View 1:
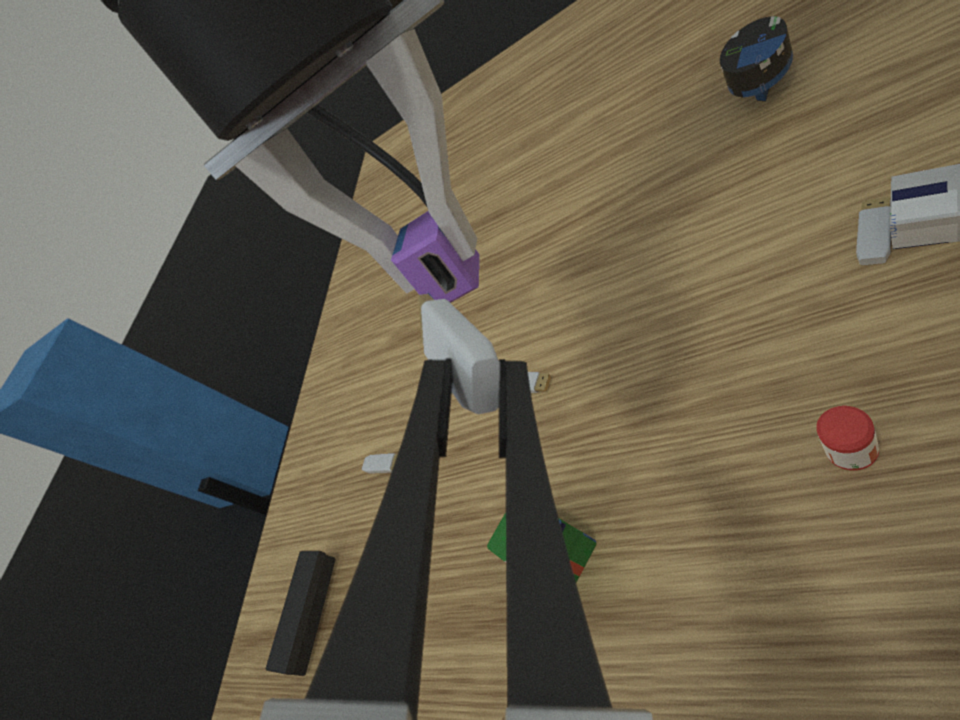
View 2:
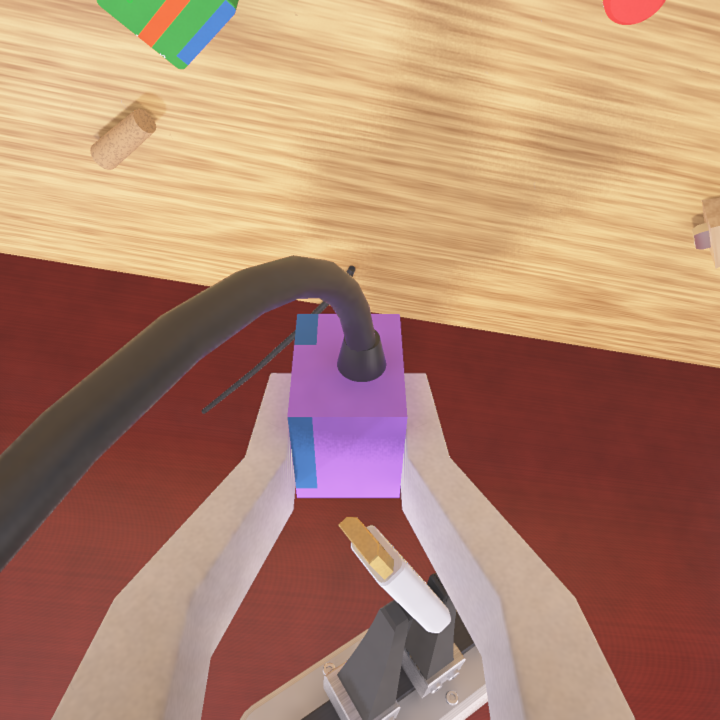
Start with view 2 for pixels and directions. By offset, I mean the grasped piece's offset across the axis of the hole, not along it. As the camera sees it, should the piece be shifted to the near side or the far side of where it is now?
the far side
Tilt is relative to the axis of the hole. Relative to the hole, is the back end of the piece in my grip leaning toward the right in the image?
Yes
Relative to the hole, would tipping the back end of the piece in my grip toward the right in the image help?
No
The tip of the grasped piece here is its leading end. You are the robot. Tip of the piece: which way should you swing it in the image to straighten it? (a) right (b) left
a
